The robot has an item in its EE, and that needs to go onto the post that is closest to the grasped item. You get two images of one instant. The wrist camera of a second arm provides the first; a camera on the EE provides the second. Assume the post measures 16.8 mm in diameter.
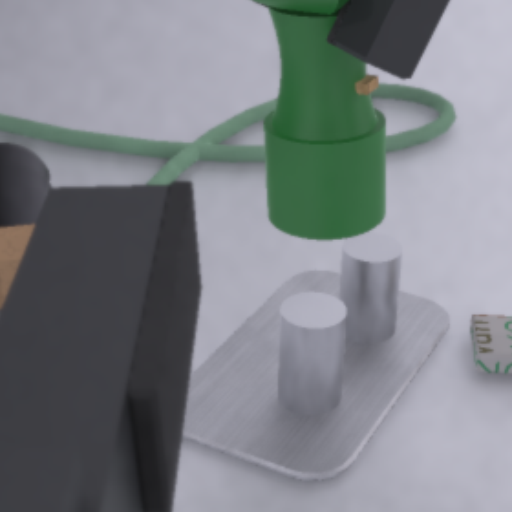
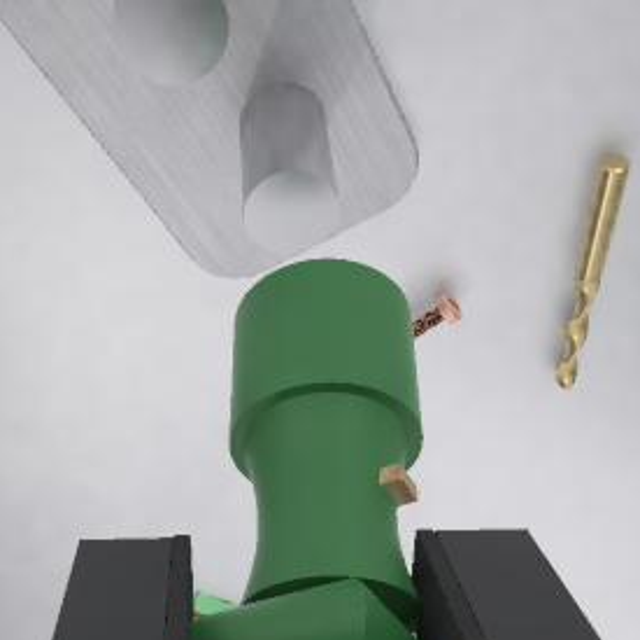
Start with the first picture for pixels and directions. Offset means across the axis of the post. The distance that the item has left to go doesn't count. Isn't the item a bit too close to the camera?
Yes

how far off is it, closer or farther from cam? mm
closer, 2.3 mm

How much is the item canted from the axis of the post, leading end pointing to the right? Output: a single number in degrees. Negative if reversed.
+4

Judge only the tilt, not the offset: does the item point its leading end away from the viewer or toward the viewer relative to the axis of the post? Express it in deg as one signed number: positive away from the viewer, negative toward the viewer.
-2
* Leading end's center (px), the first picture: x=326, y=213
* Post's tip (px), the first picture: x=313, y=309
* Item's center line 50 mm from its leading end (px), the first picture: x=322, y=7
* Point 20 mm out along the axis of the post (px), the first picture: x=316, y=240
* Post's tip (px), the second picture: x=291, y=214
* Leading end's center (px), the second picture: x=321, y=327
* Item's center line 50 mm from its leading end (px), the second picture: x=329, y=611
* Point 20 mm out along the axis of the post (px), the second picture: x=298, y=292
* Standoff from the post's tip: 28.7 mm
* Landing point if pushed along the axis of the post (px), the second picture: x=308, y=211
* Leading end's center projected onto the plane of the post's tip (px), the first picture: x=321, y=315
